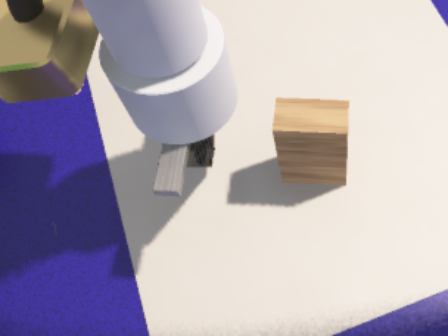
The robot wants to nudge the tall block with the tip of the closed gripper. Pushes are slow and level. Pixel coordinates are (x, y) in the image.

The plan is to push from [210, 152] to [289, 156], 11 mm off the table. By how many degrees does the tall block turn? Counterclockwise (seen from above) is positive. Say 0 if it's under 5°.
0
